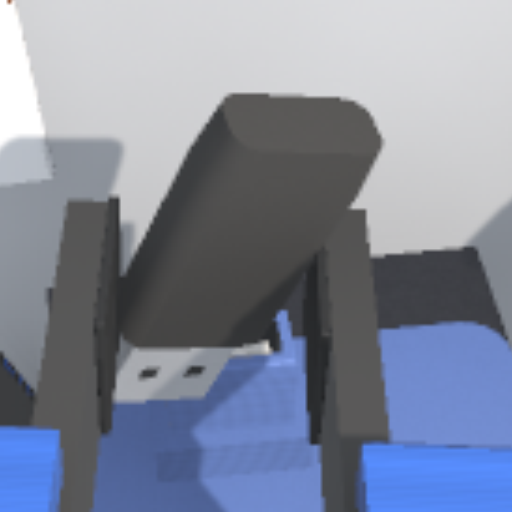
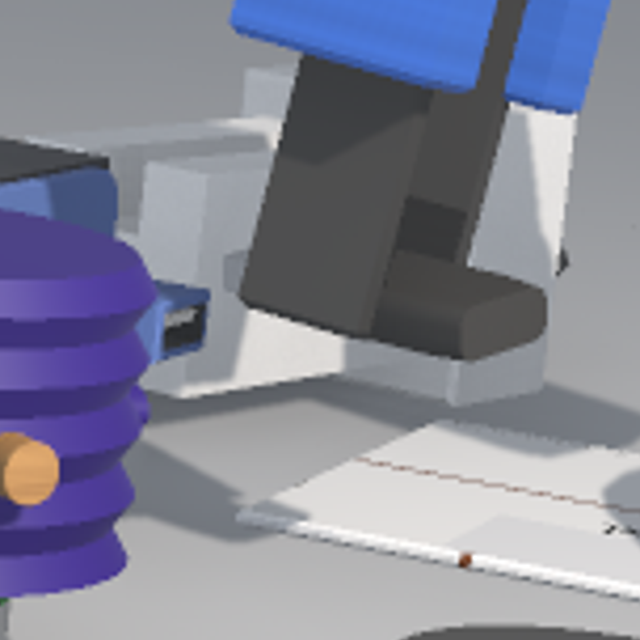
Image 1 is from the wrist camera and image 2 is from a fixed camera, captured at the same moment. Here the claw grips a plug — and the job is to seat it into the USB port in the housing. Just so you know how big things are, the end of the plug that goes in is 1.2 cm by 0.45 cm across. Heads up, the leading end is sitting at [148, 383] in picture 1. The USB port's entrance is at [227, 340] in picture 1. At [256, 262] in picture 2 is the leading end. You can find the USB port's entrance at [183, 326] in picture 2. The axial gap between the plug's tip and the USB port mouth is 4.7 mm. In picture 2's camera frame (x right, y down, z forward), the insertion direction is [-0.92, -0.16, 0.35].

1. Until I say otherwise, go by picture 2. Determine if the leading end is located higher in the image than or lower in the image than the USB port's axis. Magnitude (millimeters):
higher, 9 mm
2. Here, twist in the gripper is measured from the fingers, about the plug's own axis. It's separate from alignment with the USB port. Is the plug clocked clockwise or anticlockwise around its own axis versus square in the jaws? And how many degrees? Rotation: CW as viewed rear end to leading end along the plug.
anticlockwise, 19°
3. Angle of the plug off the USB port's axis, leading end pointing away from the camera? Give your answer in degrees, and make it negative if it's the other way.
22
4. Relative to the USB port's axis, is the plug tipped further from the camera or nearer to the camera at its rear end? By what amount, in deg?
nearer, 22°
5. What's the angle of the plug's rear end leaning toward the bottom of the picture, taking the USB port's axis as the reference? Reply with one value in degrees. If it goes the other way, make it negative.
3
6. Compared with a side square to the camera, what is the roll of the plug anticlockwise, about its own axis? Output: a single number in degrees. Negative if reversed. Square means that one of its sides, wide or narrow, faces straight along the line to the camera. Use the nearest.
22
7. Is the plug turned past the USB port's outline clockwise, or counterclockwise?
counterclockwise
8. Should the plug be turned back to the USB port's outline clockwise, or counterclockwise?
clockwise
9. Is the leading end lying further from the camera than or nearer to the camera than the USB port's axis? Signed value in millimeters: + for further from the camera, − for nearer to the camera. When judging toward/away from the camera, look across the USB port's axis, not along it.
8
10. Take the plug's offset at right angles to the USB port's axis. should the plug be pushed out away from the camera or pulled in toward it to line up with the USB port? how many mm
pulled in toward the camera, 8 mm
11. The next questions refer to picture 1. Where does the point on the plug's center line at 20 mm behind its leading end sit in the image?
[214, 273]
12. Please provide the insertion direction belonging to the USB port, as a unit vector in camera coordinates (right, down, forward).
[0.06, 0.72, 0.69]
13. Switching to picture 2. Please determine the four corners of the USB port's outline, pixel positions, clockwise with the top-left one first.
[165, 312], [206, 301], [201, 340], [161, 352]
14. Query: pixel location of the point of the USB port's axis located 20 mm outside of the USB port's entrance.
[333, 355]
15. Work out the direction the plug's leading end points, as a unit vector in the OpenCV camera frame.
[-0.72, -0.17, 0.67]
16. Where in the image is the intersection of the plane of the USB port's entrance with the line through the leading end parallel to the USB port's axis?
[221, 256]
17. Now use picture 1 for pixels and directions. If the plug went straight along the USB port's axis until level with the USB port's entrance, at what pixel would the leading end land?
[151, 406]
